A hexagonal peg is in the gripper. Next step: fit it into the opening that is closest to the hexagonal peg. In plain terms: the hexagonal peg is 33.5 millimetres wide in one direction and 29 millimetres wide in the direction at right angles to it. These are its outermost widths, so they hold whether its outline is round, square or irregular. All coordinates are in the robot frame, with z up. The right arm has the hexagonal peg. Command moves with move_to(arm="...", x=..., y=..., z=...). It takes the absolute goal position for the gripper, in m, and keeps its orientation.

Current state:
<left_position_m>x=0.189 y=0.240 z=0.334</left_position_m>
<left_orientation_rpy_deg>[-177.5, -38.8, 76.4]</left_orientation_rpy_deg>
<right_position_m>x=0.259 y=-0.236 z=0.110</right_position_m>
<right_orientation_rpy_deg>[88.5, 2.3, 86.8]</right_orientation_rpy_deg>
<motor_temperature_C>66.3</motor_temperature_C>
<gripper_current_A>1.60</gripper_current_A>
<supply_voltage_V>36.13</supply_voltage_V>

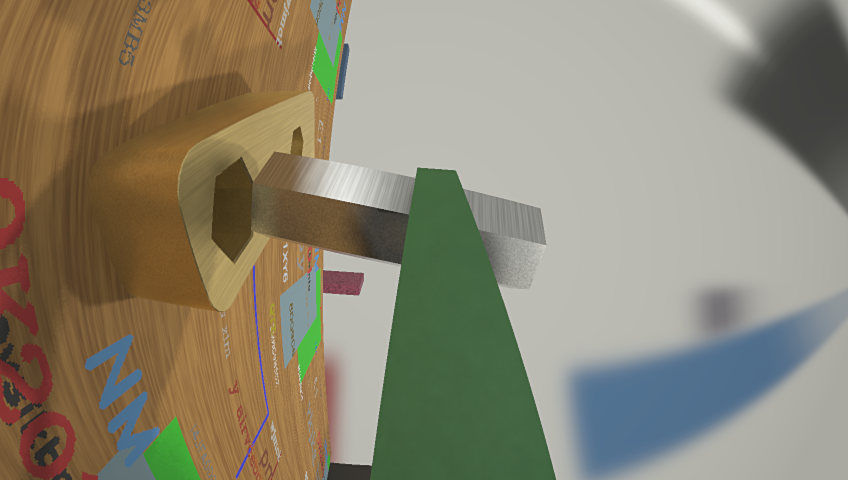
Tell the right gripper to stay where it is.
move_to(arm="right", x=0.259, y=-0.236, z=0.110)
